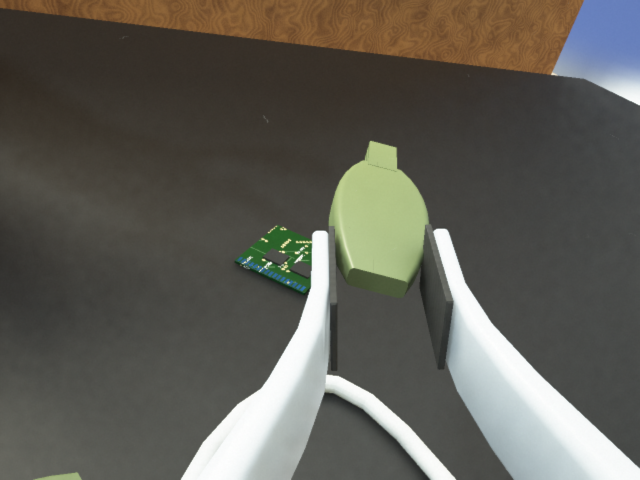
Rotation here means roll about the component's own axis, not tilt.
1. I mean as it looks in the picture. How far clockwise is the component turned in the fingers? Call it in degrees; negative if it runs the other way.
14.7
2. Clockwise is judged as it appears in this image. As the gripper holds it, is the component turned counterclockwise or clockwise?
Clockwise
